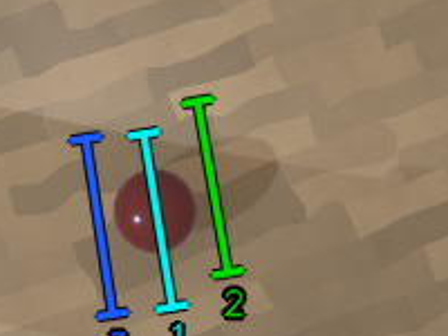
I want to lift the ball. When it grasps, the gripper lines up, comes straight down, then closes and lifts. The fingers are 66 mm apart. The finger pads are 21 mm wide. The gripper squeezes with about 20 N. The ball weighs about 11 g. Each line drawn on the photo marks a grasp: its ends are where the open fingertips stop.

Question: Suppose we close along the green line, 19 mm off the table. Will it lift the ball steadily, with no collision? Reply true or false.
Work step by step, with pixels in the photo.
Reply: Open fingertips: (197, 101) and (227, 272)
Way in: clear.
The fingers overlap it by 7 mm from their tips.
They only catch its edge, so the first finger pushes it aside.
Answer: false
